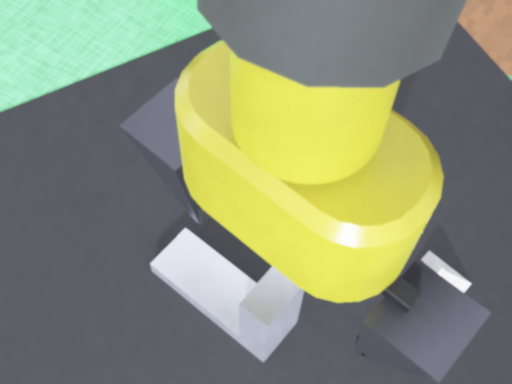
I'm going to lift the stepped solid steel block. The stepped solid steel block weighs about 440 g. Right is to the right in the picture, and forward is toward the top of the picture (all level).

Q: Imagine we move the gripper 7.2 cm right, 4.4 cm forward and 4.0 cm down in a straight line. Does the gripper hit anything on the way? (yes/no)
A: no
